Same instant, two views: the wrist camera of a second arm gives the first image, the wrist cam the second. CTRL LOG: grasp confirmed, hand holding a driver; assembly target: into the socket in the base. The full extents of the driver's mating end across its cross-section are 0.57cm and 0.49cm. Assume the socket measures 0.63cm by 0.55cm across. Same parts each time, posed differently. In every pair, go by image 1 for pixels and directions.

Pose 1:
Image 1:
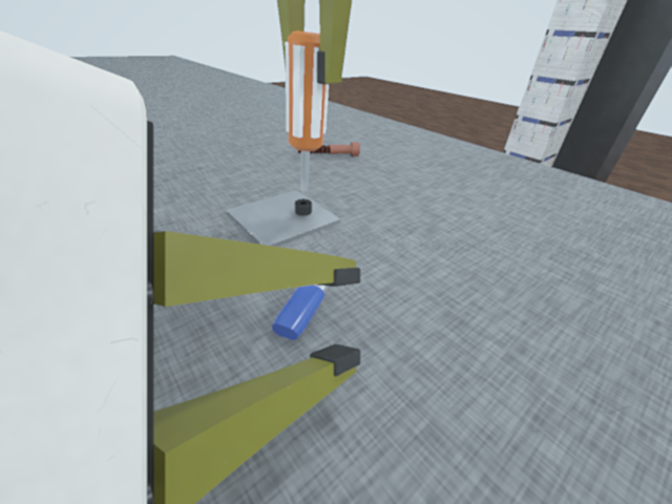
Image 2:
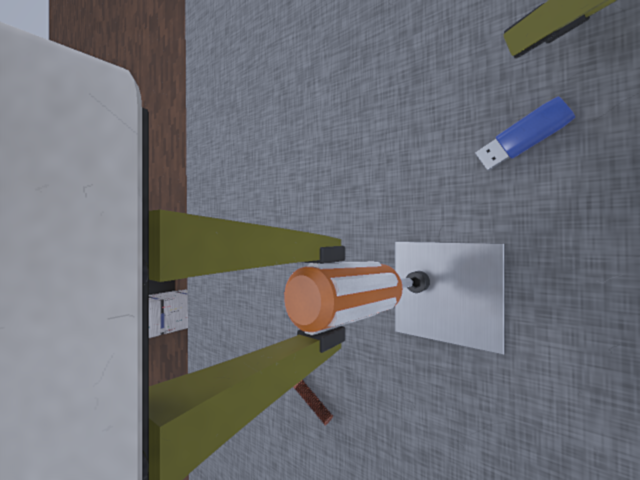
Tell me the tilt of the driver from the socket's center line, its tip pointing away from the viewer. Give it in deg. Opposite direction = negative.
3

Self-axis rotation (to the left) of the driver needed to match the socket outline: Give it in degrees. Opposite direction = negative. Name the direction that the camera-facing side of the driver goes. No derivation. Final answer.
-10

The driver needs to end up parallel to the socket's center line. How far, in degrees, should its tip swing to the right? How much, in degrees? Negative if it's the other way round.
2

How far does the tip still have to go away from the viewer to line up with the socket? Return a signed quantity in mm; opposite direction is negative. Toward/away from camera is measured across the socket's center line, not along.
1.1

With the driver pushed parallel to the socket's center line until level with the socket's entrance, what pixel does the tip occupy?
(304, 203)

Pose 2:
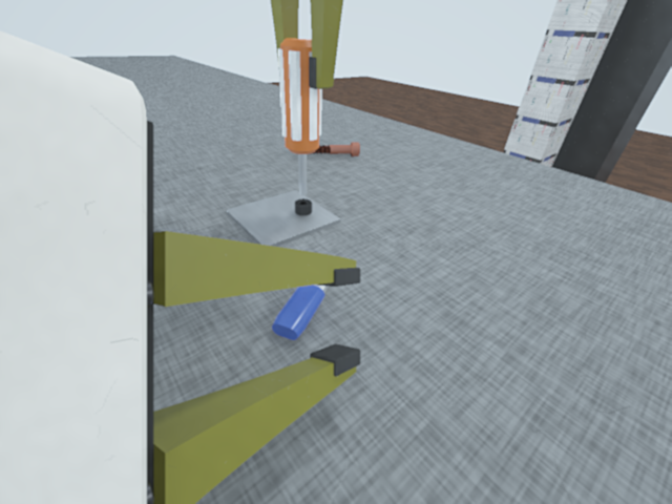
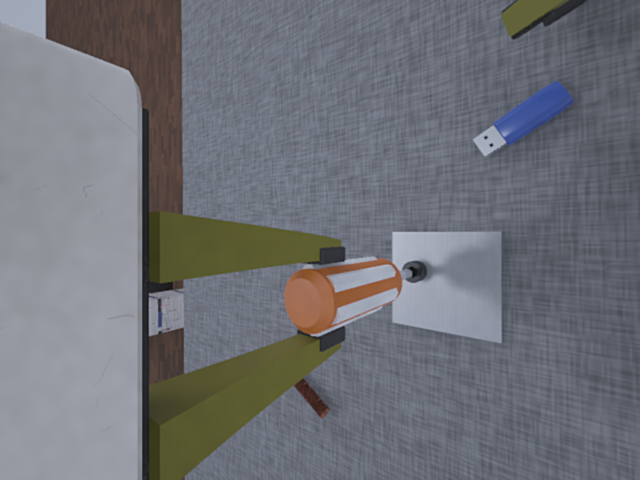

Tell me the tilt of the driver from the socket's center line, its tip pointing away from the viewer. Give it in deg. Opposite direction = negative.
0

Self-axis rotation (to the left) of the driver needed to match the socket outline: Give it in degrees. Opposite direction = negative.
0

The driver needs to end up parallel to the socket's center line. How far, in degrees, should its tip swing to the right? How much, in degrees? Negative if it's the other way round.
0

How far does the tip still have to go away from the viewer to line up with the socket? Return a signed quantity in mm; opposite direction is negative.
0.1

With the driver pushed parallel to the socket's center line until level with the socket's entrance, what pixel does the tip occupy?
(303, 202)

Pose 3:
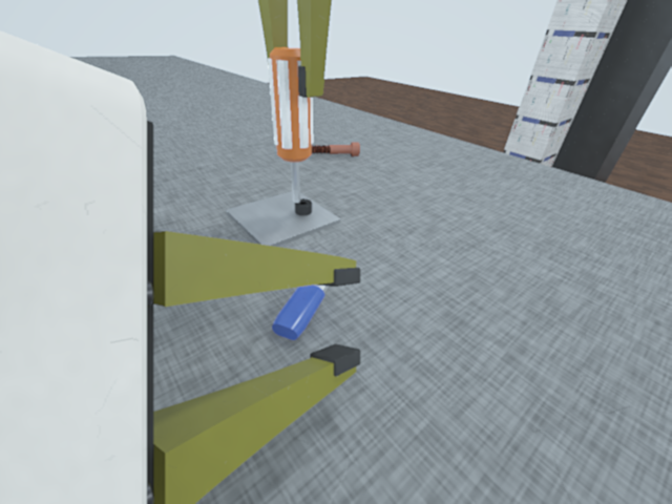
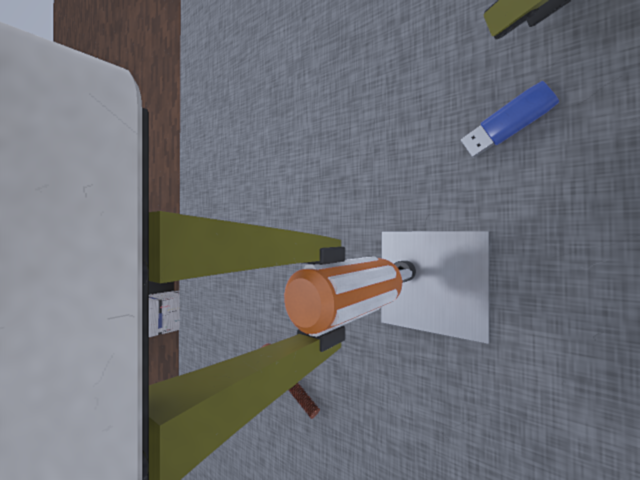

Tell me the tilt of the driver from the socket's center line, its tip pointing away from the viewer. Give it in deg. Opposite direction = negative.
0

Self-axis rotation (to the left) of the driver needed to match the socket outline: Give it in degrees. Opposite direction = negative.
-3

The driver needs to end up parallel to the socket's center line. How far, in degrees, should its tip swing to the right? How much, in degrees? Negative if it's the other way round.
-1

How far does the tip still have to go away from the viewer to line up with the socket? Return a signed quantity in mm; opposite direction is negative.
2.9

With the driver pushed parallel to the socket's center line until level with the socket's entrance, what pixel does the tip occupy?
(296, 204)

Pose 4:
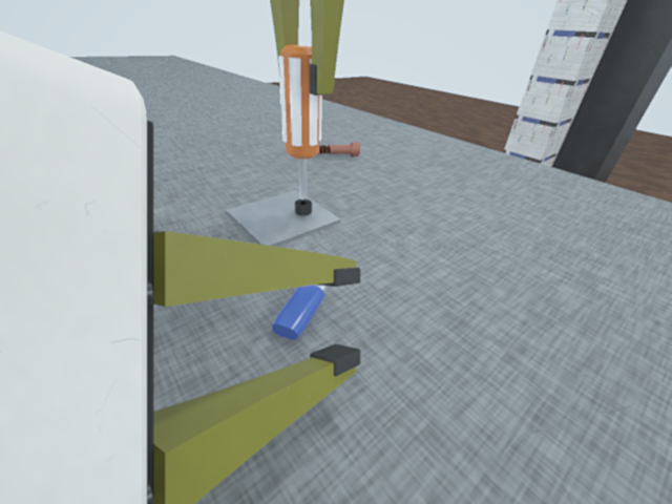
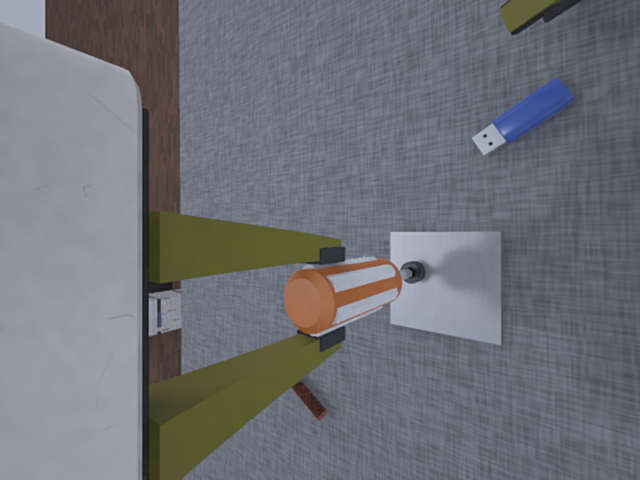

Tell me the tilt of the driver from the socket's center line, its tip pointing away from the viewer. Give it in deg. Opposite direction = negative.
0

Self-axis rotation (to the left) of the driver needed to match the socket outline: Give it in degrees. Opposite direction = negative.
0

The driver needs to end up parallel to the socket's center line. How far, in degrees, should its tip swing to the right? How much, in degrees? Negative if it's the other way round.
0

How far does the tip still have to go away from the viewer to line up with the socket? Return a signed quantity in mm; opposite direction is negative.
0.0

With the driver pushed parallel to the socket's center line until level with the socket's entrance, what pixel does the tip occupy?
(303, 202)

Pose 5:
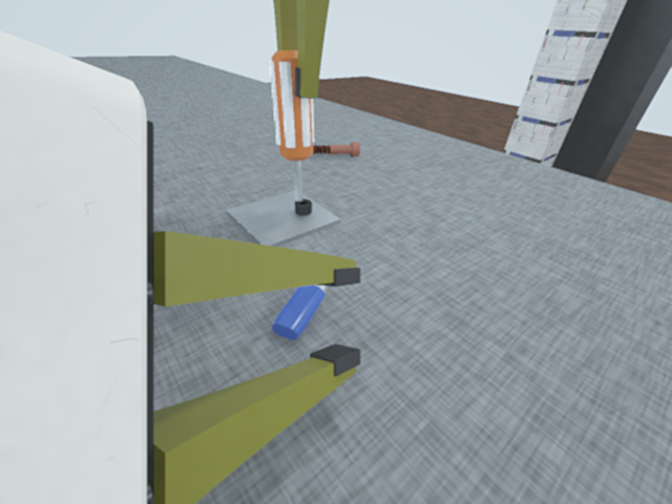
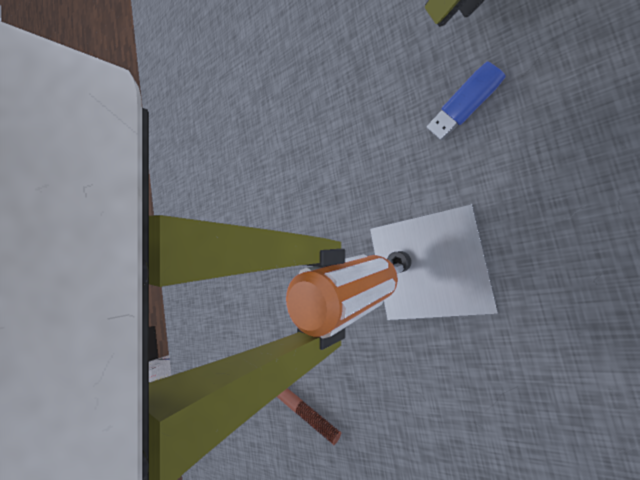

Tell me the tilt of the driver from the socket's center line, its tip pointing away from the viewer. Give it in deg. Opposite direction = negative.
-2

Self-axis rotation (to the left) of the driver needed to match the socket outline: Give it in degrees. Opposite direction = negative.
2

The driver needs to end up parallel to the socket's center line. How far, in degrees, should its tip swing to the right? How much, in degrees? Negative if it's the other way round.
-2

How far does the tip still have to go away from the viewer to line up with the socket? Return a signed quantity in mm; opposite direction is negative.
-2.3

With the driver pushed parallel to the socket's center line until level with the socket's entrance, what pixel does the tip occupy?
(299, 201)

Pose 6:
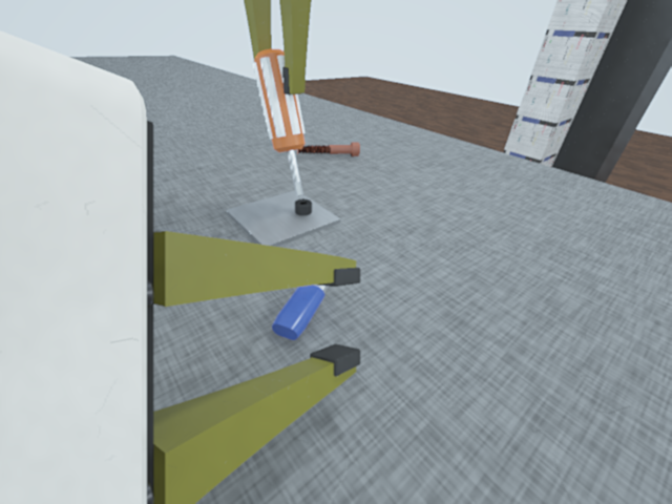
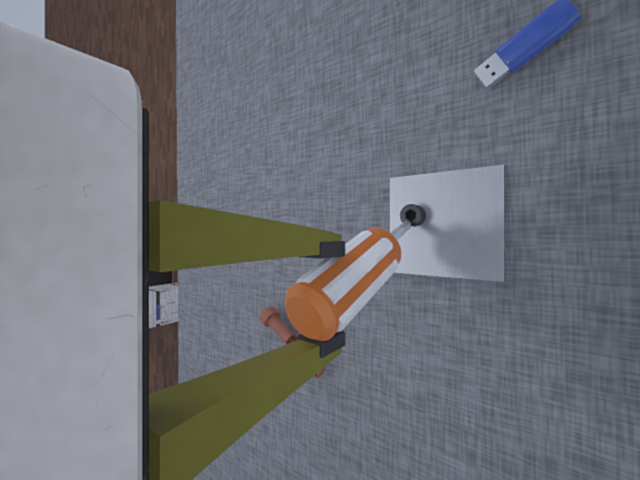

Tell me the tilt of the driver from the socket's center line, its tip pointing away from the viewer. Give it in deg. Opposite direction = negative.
-18

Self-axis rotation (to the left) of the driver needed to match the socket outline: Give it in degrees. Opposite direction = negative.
0

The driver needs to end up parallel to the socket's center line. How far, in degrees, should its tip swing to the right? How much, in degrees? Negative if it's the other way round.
-11

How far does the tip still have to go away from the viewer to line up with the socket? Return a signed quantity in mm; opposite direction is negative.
-5.3

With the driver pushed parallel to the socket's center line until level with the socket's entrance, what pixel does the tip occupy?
(299, 199)
